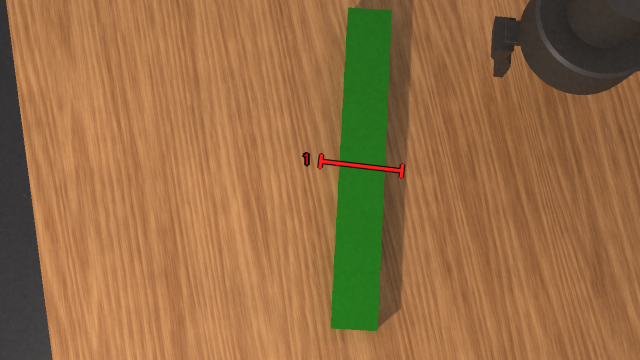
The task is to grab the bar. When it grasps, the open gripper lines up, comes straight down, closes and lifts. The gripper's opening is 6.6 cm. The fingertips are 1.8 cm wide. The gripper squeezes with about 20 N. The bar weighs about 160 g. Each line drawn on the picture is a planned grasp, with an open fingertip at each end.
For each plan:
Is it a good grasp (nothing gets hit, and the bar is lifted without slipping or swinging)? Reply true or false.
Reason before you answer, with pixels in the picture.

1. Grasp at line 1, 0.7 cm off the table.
Open fingertips: (320, 161) and (401, 170)
Way in: clear.
The fingers overlap it by 1.2 cm from their tips.
Width at the pads: 3.6 cm
Once gripped, the pads press on it head-on.
Weight: about 160 g
Center of mass: (361, 165), 0.1 cm horizontally from the middle of where it's gripped
The pads can hold that.
Answer: true
